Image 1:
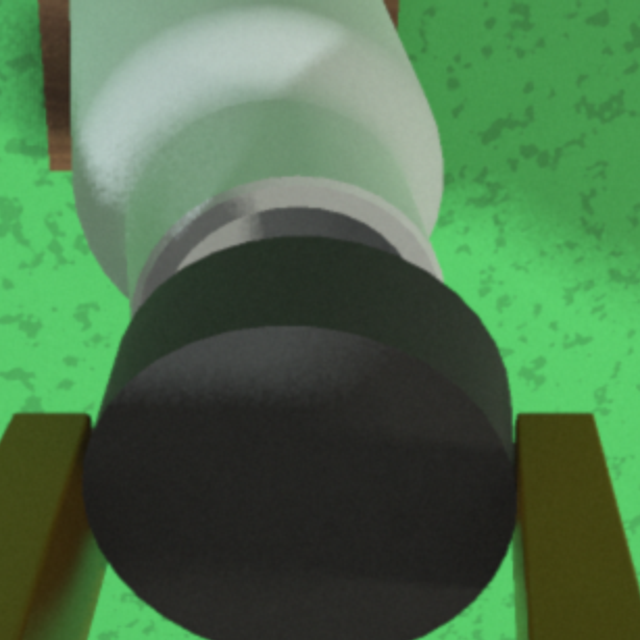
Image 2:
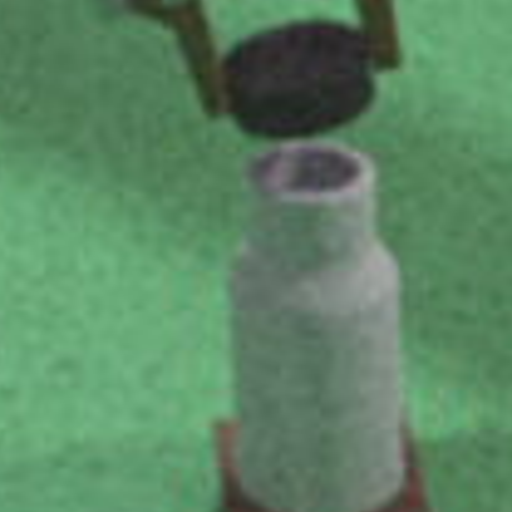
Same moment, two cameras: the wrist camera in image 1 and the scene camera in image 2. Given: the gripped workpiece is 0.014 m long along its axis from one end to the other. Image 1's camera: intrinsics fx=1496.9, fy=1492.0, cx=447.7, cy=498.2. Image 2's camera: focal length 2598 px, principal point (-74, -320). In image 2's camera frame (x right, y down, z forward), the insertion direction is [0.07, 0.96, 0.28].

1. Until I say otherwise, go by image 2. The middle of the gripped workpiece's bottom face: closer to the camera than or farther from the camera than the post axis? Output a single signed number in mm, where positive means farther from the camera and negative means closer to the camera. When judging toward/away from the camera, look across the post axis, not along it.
1
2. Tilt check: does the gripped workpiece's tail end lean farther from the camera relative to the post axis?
No
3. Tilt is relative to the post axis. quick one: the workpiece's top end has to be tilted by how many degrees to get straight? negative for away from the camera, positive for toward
-2°
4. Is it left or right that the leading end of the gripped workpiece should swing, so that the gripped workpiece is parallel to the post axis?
Left
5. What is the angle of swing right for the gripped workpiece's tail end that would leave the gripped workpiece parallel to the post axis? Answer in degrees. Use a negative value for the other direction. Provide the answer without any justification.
11
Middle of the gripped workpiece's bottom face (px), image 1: (312, 409)
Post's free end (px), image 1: (292, 323)
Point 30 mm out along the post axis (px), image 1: (335, 519)
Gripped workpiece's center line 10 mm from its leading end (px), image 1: (304, 480)
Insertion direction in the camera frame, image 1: [-0.20, -0.62, 0.76]
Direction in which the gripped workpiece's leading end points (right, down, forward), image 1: [0.00, -0.63, 0.77]
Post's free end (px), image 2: (308, 169)
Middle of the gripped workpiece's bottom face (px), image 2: (304, 104)
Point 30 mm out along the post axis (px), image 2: (304, 54)
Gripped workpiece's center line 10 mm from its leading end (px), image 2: (295, 67)
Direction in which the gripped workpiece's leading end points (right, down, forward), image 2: [0.27, 0.92, 0.29]
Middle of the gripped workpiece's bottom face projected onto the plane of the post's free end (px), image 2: (306, 166)
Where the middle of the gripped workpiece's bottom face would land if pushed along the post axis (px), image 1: (290, 310)
